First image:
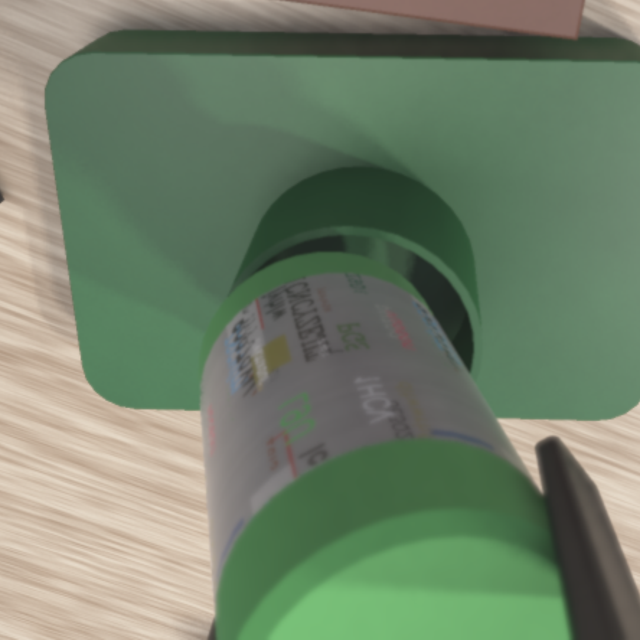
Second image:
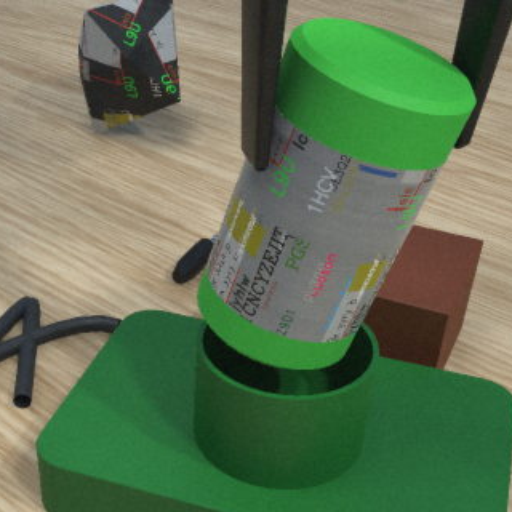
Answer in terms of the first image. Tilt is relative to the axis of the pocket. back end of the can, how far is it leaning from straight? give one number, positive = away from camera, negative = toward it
-5°

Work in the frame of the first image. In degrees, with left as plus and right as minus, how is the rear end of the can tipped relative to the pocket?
-14°

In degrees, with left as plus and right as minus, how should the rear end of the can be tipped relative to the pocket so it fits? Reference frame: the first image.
+14°

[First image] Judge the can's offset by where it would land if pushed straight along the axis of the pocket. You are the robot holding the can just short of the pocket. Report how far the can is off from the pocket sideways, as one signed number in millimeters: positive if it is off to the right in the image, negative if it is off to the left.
-5.3 mm
